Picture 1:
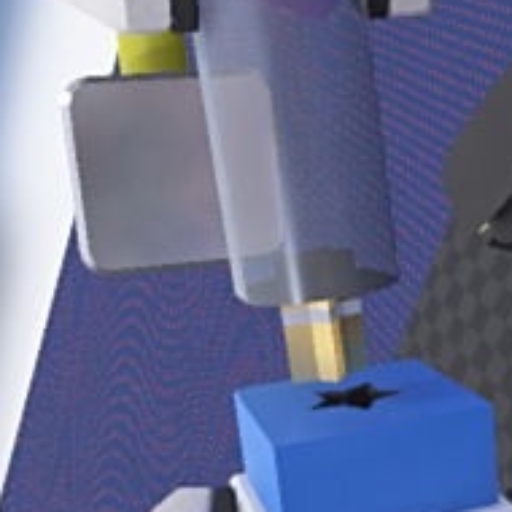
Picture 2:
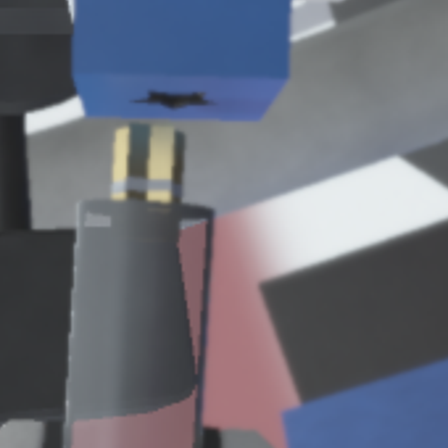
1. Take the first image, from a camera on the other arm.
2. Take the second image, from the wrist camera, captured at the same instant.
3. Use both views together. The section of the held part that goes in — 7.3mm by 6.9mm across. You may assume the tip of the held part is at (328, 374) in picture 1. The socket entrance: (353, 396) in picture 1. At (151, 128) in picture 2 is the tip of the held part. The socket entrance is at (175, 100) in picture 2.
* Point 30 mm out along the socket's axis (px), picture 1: (317, 70)
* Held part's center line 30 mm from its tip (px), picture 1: (279, 38)
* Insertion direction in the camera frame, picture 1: [0.10, 0.97, 0.23]
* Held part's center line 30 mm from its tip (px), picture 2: (133, 419)
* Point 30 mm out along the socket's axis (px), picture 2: (165, 393)
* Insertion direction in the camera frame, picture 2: [0.03, -1.00, -0.02]
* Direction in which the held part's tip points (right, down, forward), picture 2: [0.06, -1.00, -0.01]
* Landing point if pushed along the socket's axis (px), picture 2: (152, 101)
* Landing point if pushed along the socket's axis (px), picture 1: (331, 403)

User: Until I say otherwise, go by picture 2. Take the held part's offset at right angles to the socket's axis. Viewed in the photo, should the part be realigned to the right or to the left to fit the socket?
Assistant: Right

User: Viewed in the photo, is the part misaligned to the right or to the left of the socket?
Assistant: Left

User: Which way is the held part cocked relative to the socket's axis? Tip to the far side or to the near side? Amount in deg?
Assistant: Far side, 1°

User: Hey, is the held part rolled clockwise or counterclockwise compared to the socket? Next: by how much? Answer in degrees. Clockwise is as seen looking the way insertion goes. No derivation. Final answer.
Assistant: 0°

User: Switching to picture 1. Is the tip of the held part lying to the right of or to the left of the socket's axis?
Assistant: Left

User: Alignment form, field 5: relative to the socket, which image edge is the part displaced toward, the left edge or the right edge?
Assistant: Left edge
